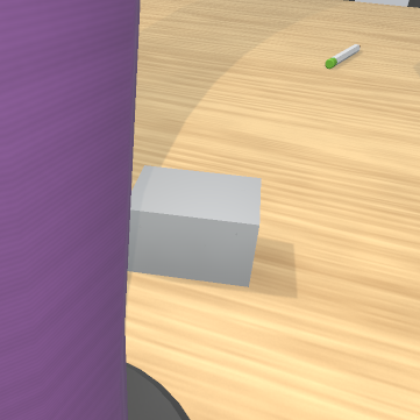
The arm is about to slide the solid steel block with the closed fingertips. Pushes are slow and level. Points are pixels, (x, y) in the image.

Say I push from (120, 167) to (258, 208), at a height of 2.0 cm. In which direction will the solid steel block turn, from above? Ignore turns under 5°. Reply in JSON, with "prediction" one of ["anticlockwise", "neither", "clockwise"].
{"prediction": "clockwise"}
